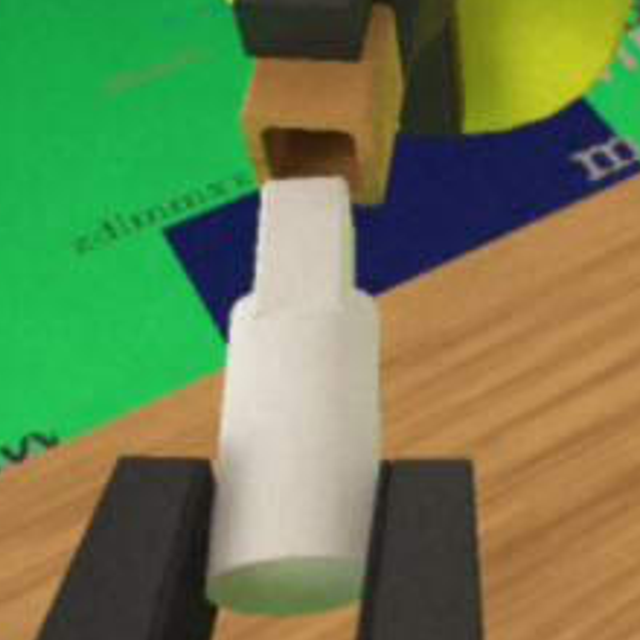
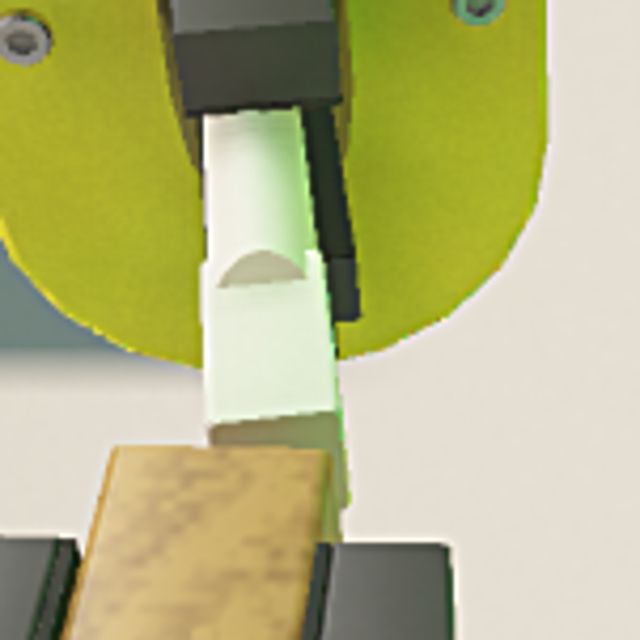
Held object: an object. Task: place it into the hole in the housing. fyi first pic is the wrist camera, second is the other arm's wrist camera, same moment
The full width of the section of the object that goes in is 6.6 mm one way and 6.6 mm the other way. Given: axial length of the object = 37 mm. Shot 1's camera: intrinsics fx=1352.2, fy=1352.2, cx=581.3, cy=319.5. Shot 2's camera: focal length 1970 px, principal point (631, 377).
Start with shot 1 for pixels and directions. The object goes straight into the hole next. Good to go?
No. Swing the object's rear end 6.5° to the left and 13.6° further from the camera, pivoting on its tip. Move the object 1 mm to the left and 2 mm nearer to the camera. Then slide it straight in.
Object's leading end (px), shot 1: (309, 209)
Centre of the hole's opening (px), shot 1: (312, 161)
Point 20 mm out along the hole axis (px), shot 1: (264, 368)
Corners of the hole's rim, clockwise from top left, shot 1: (258, 127), (352, 132), (364, 194), (275, 189)
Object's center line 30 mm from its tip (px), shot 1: (297, 501)
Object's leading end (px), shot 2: (280, 468)
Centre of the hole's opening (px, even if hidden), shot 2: (233, 521)
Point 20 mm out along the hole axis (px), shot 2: (286, 247)
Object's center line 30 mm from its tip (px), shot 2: (256, 179)
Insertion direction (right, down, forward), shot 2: [0.00, 0.70, -0.71]
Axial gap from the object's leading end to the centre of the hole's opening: 4 mm
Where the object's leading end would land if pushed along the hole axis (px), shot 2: (270, 522)
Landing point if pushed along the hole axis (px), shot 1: (316, 176)
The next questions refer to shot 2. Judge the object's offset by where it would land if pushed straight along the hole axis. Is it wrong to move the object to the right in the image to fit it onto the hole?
Yes
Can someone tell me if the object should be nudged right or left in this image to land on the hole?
It should be nudged left.
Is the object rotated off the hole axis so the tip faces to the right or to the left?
Right
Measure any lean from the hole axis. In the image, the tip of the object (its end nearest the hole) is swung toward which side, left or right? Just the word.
right
